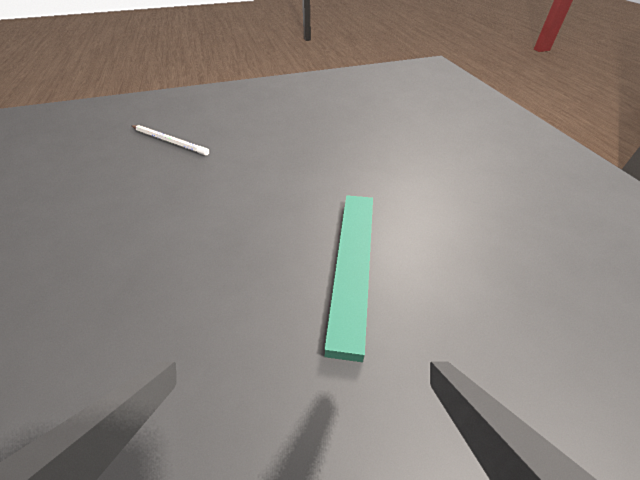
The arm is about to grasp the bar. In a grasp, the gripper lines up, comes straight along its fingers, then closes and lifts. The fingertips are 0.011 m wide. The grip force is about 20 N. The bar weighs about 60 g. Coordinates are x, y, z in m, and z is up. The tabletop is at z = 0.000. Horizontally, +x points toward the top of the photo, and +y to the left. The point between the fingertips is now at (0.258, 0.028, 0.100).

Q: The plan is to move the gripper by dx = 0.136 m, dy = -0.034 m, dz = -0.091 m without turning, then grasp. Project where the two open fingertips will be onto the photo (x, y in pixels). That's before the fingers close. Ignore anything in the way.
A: (290, 261) and (409, 261)

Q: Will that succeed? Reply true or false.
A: true

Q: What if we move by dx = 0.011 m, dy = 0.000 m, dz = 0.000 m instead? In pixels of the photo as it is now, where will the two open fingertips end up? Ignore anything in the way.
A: (182, 348) and (423, 348)

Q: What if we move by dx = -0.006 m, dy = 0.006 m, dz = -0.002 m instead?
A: (159, 389) and (416, 389)
